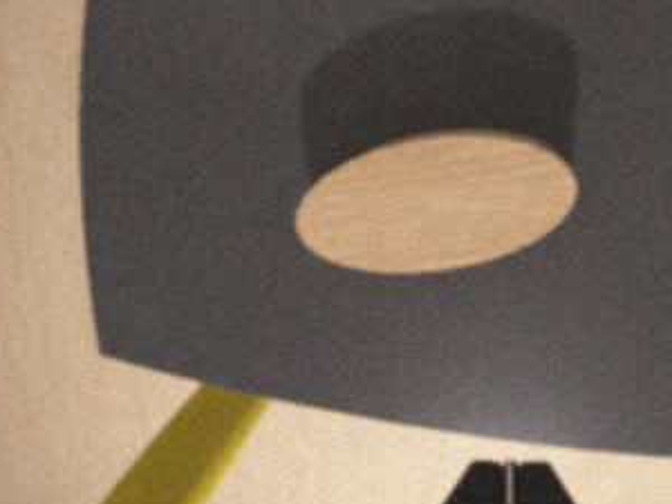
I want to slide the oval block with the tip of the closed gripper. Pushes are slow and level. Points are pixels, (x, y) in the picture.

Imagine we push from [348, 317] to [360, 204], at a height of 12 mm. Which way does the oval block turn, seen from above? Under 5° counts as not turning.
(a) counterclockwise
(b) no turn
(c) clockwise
c
